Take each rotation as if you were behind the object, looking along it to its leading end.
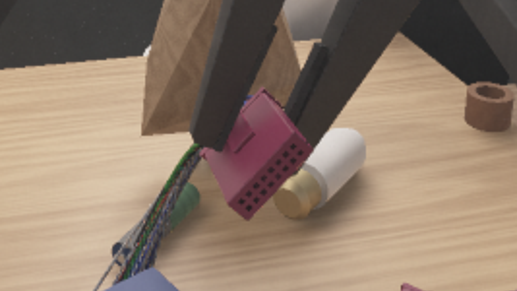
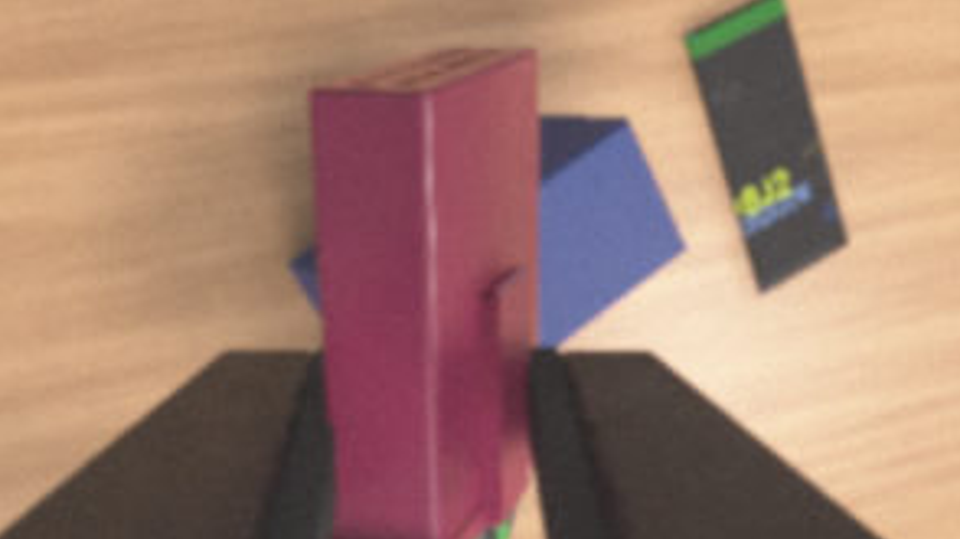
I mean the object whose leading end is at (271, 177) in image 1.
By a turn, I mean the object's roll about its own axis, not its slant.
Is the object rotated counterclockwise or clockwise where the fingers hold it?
counterclockwise
